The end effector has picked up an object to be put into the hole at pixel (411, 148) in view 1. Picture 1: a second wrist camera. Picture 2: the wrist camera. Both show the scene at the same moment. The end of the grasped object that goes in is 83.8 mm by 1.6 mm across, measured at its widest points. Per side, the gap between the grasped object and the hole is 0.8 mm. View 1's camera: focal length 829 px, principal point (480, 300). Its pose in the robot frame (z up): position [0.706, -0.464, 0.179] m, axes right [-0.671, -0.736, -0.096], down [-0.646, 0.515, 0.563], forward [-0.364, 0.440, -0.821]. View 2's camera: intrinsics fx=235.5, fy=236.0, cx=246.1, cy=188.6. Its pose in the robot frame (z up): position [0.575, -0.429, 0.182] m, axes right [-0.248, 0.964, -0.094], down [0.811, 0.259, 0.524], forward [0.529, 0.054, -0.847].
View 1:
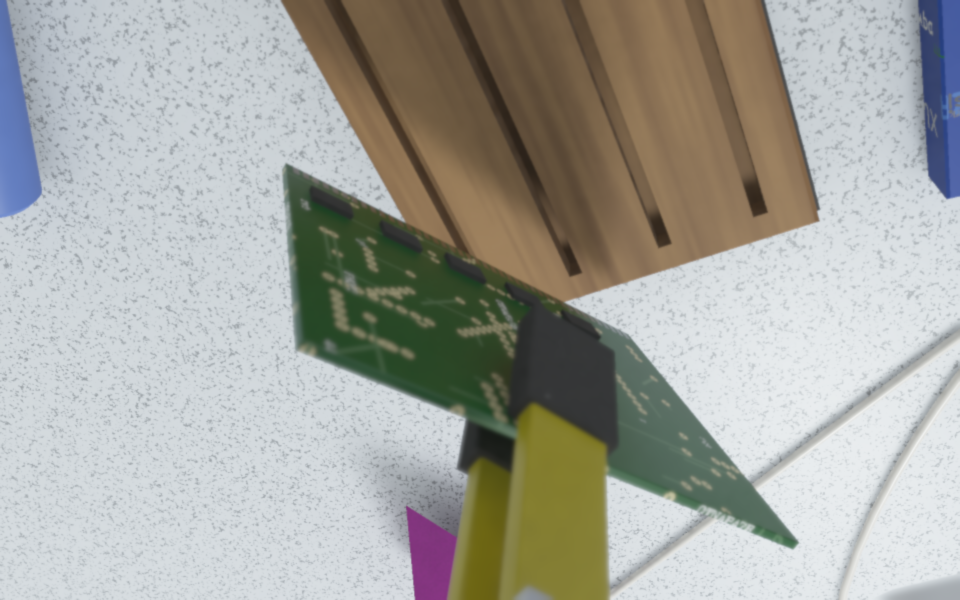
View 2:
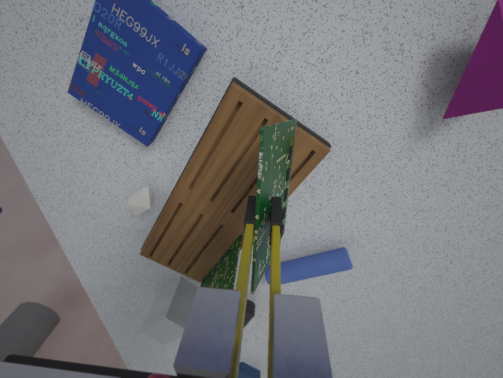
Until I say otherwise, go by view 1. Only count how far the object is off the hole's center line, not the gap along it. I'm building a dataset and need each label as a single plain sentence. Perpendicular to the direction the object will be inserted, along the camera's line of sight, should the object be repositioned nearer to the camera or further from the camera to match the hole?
It should be repositioned nearer to the camera.

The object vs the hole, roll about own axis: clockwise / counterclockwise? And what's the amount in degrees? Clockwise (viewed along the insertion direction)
32° counterclockwise

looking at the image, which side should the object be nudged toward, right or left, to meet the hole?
left

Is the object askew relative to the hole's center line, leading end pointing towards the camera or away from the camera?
away

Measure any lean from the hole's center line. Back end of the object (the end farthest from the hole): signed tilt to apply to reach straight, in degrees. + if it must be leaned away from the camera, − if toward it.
13°
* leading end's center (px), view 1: (472, 259)
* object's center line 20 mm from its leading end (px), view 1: (496, 302)
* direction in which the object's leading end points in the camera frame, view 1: [-0.23, -0.43, 0.87]
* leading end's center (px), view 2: (289, 180)
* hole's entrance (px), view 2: (279, 191)
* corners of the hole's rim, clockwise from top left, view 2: (312, 150), (315, 152), (253, 224), (250, 222)
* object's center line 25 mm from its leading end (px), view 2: (280, 191)
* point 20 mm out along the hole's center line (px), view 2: (280, 205)
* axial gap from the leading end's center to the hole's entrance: 18.9 mm
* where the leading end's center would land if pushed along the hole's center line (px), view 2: (287, 168)
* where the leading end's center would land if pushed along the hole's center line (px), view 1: (481, 215)

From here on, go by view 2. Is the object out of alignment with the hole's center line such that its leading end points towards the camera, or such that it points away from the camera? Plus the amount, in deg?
14° away
